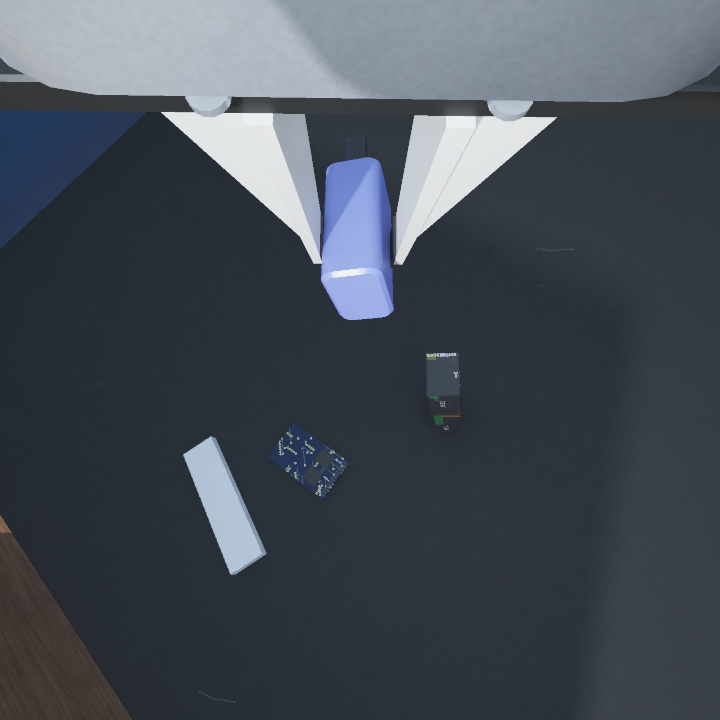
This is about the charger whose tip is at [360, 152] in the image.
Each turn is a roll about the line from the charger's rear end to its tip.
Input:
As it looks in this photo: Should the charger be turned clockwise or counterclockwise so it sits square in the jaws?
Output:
Clockwise
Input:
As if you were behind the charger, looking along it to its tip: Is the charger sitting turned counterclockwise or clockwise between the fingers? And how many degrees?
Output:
Counterclockwise, 13°
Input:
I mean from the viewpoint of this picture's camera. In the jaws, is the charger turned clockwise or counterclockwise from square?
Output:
Counterclockwise
